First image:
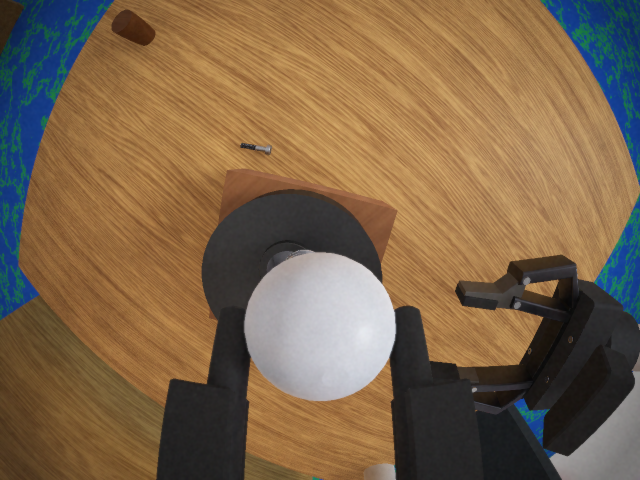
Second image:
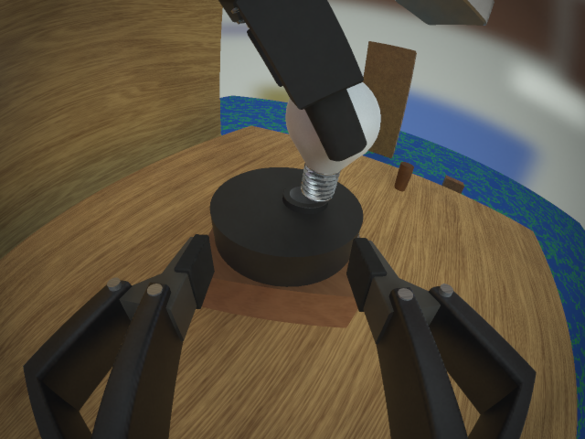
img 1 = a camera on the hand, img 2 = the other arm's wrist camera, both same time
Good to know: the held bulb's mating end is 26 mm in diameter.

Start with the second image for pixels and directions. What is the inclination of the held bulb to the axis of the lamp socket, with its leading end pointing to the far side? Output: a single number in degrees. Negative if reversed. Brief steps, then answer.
Leading end at (317, 191)
30 mm back along its center line: (324, 157)
If it were straight, that would be at (323, 154)
The difference has a component of 2.4 px to the near side
At about 0.53 px/mm, that's 2.4 / 0.53 = 4.5 mm
Its rear end leans asin(4.5 / 30) = 9° that way, so its leading end points to the far side
=> +9
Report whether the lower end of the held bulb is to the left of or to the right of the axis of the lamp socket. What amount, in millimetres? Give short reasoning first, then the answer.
Leading end at (317, 191), lamp socket at (306, 194)
Gap along the axis ≈ 9.3 mm
Pushed straight in, it lands at (315, 201)
Its miss has a component of 10.3 px right
Scale that way ≈ 1.27 px/mm
Offset = 10.3 / 1.27 = 8.1 mm
=> Right, 8.1 mm
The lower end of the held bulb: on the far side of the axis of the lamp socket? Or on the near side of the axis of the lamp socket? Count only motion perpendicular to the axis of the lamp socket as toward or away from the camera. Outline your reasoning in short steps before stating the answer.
The second image: leading end at (317, 191), lamp socket at (306, 194)
The first image: leading end at (303, 269), lamp socket at (287, 271)
Let g be the gap along the axis, d the offset away from the second image's camera, and s the offset to the right in the second image
s ≈ 8.1 mm
In the second image it looks 3.4 mm out along the axis: 0.86 g + 0.52 d - 0.01 s = 3.4
In the first image it looks 8.5 mm across the axis (right is positive): -1.0 d - 0.01 s = 8.5
Solving: g = 9.2 mm, d = -8.6 mm
=> Near side
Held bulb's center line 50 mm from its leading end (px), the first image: (316, 314)
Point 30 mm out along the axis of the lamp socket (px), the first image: (281, 293)
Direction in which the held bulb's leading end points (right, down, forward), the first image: [-0.16, -0.28, 0.95]
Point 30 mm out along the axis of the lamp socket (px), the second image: (310, 160)
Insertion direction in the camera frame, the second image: [-0.08, 0.79, 0.61]
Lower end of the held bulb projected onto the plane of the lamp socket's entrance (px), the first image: (304, 263)
